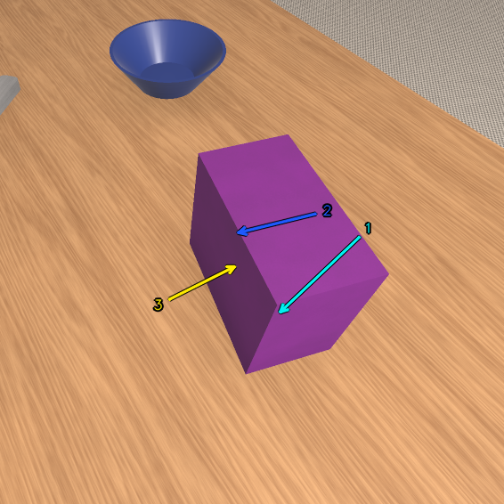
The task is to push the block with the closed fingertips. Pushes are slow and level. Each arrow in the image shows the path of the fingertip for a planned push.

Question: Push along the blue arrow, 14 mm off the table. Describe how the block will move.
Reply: It slides, and turns counterclockwise by about 35° (seen from above).
